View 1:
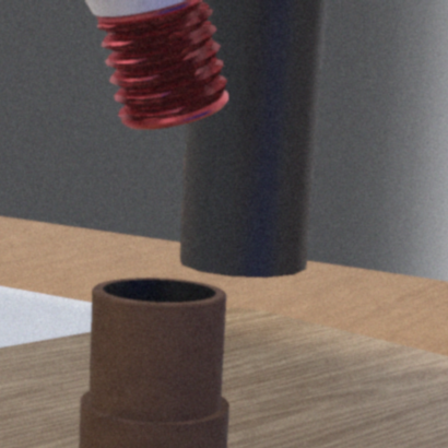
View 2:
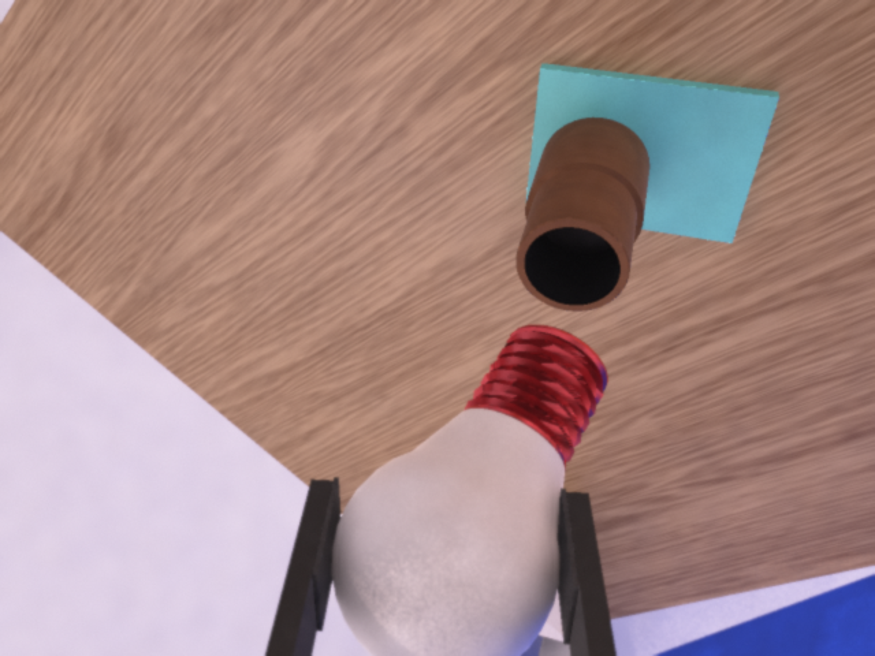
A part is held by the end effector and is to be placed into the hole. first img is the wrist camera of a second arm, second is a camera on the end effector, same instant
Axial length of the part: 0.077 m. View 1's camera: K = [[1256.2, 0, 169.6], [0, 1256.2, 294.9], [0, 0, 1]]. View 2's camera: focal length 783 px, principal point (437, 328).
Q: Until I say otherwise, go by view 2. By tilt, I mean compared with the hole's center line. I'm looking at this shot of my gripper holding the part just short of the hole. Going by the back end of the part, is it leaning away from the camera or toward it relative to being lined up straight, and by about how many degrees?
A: Away from the camera, 13.0°
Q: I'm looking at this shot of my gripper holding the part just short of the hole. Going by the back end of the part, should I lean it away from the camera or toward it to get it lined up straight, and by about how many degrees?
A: Toward the camera, 13.0°
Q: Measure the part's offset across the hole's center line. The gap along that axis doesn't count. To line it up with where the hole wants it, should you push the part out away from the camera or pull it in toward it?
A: Push out
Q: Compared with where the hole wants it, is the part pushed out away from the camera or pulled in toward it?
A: Pulled in
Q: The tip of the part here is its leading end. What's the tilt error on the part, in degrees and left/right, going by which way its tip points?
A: 14.2° right
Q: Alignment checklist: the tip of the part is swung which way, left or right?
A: right
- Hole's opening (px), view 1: (159, 290)
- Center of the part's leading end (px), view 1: (175, 111)
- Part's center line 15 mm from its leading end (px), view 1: (161, 47)
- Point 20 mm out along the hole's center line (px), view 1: (162, 204)
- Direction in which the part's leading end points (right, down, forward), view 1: [0.21, 0.89, 0.40]
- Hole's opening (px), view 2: (571, 267)
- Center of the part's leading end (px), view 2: (558, 360)
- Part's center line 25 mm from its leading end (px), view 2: (511, 444)
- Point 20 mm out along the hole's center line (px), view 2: (561, 312)
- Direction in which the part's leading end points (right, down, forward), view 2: [0.49, -0.71, 0.51]
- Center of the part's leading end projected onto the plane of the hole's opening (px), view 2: (580, 259)
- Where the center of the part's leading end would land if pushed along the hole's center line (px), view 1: (168, 288)
